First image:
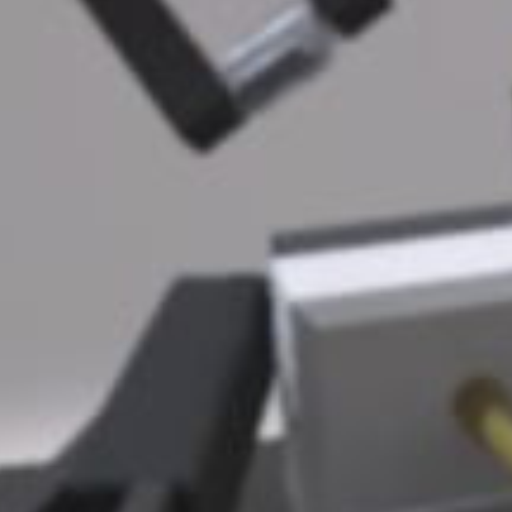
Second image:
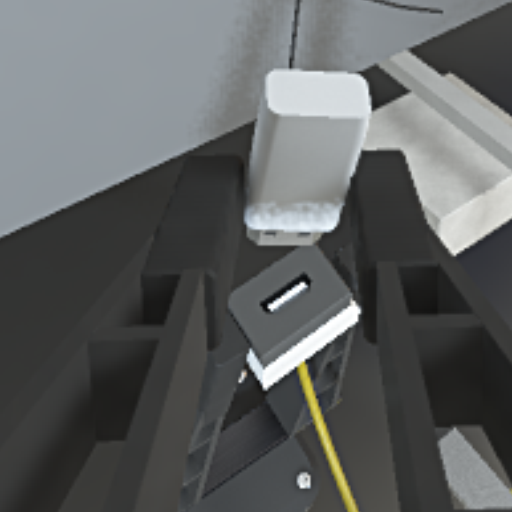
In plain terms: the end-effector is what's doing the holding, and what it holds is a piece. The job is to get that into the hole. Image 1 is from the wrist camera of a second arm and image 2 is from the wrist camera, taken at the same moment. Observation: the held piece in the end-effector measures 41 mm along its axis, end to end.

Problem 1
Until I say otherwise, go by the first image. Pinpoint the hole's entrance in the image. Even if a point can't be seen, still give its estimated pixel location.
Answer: (412, 302)
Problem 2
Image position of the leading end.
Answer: (272, 77)
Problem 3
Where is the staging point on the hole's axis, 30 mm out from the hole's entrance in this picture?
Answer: (353, 214)
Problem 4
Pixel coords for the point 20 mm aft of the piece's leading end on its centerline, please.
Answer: (283, 51)
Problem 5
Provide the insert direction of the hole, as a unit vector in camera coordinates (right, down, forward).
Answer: [0.30, 0.18, -0.94]
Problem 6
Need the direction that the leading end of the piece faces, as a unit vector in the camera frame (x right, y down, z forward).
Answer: [0.07, 0.17, -0.98]
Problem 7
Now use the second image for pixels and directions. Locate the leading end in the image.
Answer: (283, 235)
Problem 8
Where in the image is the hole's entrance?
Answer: (287, 294)
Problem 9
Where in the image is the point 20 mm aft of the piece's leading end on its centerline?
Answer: (299, 172)
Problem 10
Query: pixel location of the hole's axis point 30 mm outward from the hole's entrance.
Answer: (281, 251)
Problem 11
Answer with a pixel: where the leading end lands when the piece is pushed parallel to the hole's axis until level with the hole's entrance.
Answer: (295, 337)
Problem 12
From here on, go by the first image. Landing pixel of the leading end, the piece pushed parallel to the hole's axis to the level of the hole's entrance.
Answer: (367, 212)
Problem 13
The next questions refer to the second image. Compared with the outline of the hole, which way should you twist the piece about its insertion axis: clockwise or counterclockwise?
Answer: Twist it counterclockwise.
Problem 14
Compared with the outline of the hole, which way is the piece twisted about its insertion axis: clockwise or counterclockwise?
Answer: It's twisted clockwise.
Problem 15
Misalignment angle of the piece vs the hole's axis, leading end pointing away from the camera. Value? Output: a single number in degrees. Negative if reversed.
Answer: -7
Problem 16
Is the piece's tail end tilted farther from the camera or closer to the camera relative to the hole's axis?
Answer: Farther
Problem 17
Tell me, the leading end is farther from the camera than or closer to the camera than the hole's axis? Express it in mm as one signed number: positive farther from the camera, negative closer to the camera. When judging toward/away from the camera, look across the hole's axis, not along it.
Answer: -11.0
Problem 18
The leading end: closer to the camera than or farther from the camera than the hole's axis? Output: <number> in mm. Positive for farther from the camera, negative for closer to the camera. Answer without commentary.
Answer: -11.0
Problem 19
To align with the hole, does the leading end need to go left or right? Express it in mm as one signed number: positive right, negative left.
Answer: -0.8
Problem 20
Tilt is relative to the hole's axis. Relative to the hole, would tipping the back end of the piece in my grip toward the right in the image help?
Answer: No
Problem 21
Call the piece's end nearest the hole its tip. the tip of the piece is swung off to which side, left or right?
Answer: left
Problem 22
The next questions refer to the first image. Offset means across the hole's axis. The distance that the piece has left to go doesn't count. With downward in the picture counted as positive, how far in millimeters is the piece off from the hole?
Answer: -10.1 mm
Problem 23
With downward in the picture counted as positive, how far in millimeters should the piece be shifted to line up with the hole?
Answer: +10.1 mm
